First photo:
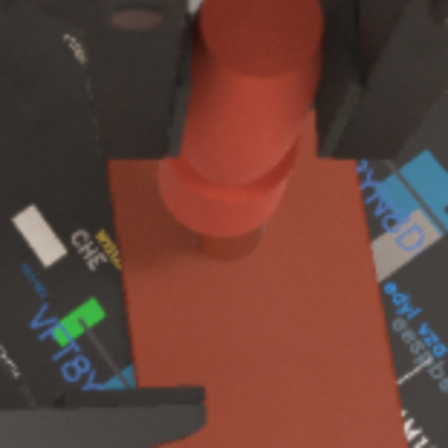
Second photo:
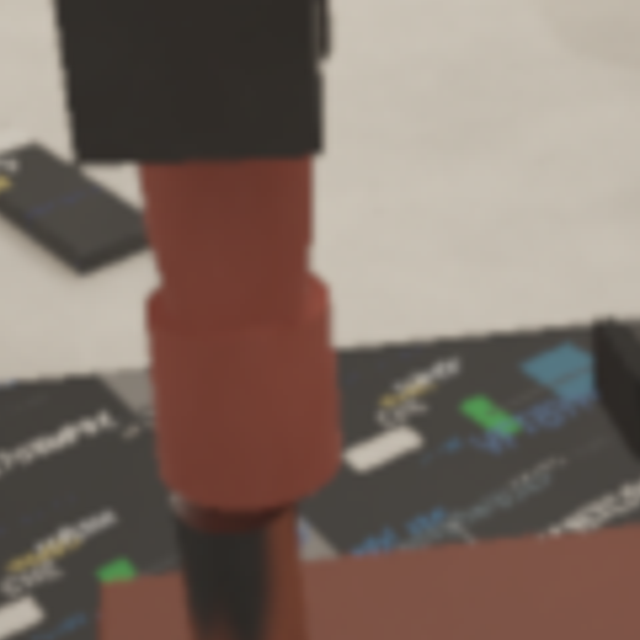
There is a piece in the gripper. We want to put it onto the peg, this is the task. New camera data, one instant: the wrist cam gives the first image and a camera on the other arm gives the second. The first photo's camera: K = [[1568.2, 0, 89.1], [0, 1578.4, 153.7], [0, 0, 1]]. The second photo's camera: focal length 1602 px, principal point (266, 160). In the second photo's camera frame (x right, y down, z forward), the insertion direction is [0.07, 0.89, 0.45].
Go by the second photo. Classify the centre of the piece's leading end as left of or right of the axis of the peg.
Right
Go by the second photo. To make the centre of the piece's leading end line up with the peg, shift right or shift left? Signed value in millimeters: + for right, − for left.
-2.0
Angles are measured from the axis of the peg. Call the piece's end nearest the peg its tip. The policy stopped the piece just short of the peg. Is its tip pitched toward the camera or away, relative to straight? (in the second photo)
Its tip is pitched toward the camera.
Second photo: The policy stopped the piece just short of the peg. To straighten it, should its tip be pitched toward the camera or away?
Its tip should be pitched away from the camera.
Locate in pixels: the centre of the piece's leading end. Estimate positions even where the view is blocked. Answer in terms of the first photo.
(220, 177)
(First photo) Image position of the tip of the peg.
(221, 171)
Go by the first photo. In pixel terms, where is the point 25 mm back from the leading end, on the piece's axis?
(235, 118)
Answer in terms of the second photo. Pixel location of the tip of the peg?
(233, 493)
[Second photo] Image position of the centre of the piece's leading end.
(250, 461)
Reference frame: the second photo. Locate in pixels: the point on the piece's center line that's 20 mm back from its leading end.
(235, 278)
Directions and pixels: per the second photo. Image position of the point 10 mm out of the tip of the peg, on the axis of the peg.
(225, 411)
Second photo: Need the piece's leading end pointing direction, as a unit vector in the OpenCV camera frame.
[0.07, 0.94, 0.35]
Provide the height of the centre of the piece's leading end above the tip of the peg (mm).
3.9
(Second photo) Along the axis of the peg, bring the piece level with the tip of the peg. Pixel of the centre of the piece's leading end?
(253, 492)
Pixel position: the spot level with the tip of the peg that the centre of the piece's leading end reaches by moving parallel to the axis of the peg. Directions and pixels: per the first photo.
(221, 184)
